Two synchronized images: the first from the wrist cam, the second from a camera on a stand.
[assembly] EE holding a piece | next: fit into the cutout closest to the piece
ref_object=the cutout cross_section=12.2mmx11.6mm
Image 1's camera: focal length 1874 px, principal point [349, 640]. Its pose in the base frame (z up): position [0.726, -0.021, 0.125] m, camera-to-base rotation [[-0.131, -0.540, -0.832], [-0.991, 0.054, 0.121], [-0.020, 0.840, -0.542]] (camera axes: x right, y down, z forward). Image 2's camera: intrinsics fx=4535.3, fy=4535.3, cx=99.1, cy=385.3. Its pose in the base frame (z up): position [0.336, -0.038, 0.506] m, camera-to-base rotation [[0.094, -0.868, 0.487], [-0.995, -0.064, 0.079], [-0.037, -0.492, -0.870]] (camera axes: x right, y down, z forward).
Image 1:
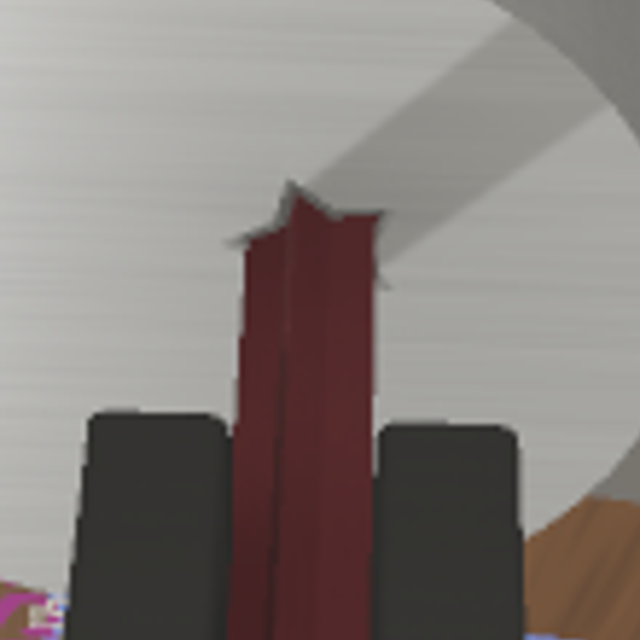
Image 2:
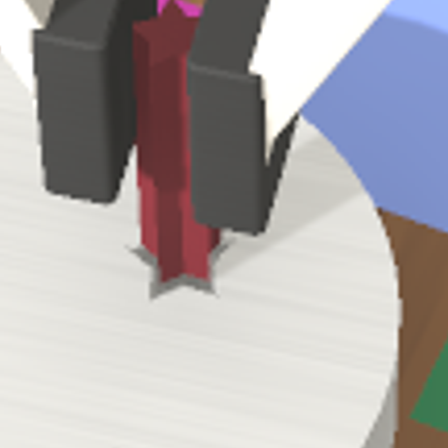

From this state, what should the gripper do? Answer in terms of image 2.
It's lined up and straight, so slide it straight in.
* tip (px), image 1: [317, 243]
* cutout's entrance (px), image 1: [317, 247]
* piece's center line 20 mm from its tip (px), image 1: [309, 453]
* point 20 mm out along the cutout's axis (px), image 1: [308, 455]
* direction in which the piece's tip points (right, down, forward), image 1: [0.02, -0.84, 0.54]
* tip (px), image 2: [182, 253]
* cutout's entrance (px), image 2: [181, 257]
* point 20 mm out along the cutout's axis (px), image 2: [177, 171]
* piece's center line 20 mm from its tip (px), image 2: [179, 167]
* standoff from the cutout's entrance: 0.2 mm
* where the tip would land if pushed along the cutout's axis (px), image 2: [182, 254]
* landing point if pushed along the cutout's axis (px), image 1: [317, 242]
